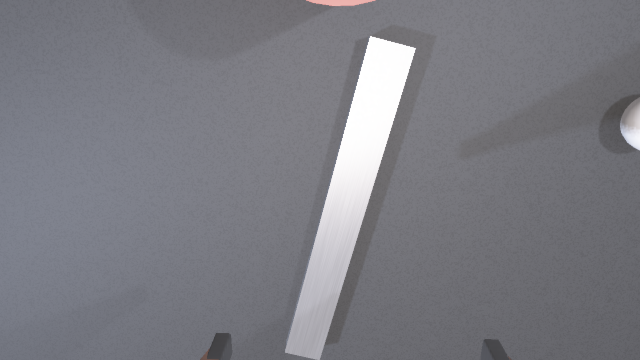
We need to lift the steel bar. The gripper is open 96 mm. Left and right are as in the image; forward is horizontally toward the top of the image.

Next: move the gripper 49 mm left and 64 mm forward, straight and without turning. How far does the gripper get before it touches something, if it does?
All the way

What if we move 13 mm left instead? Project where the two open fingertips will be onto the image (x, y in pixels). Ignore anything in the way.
(198, 342) and (446, 348)
